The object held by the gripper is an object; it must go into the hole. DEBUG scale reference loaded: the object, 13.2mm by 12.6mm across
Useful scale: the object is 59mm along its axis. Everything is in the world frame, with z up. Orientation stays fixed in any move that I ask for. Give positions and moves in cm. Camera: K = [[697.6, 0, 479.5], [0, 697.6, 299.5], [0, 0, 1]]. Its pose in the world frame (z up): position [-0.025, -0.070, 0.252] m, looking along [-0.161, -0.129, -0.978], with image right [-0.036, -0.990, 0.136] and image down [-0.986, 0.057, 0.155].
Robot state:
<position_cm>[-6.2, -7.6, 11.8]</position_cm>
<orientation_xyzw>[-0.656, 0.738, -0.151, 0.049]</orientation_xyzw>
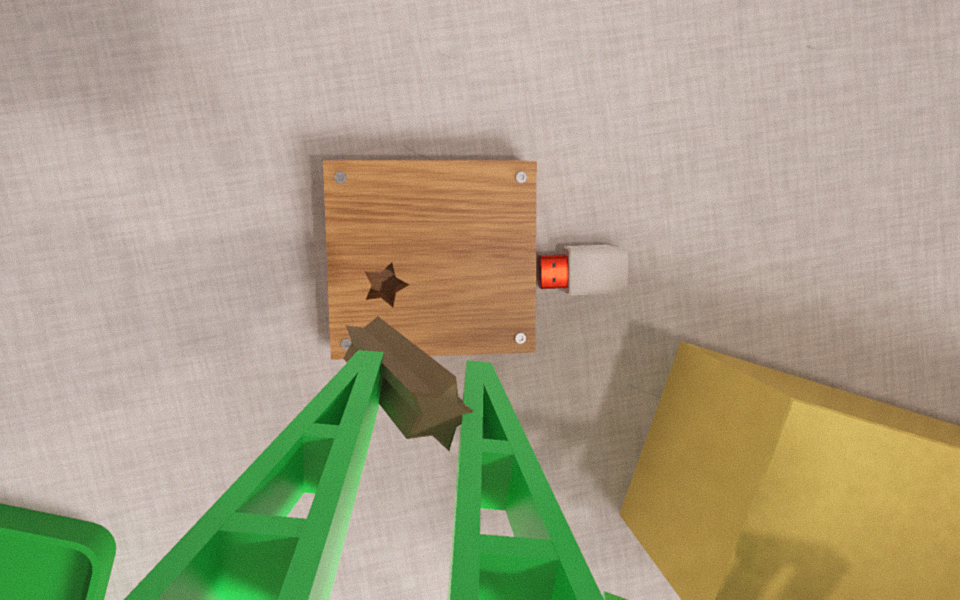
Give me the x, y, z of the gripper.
[-6.2, -7.6, 11.8]
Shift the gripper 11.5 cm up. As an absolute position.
[-6.2, -7.6, 23.3]
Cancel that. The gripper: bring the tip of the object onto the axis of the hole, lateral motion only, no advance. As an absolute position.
[-5.7, -8.1, 11.8]
